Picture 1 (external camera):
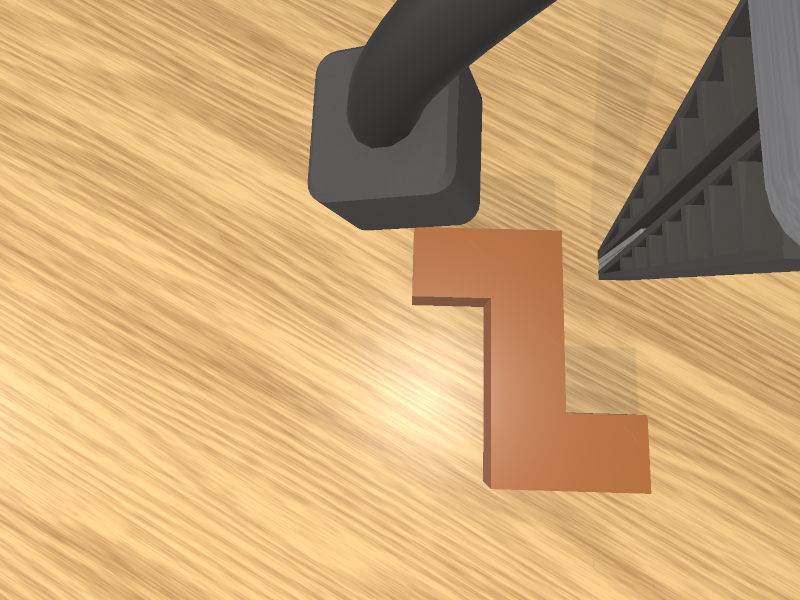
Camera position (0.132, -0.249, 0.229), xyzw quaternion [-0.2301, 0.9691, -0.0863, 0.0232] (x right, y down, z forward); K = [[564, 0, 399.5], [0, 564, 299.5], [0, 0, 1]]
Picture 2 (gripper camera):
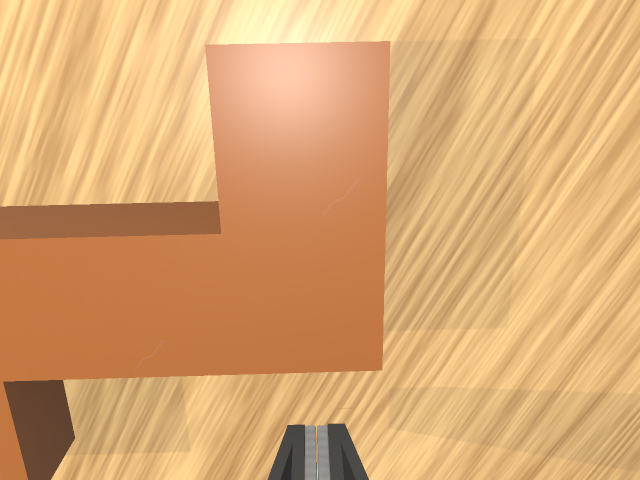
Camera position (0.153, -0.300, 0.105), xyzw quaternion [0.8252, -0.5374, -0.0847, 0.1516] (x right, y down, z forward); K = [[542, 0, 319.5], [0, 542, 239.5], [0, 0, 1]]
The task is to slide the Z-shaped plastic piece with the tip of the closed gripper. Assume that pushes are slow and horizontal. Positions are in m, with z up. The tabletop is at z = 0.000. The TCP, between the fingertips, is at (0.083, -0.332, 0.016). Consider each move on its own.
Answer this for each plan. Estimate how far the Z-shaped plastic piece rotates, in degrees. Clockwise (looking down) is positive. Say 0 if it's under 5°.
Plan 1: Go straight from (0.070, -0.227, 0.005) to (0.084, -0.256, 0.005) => 0
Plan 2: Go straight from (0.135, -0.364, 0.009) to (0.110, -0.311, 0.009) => 0
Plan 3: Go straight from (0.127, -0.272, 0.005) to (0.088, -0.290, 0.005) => 0
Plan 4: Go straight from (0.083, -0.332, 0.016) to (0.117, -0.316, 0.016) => -19
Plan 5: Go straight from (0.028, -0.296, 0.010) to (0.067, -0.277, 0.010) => 12
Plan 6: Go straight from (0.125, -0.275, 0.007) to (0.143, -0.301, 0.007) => 11
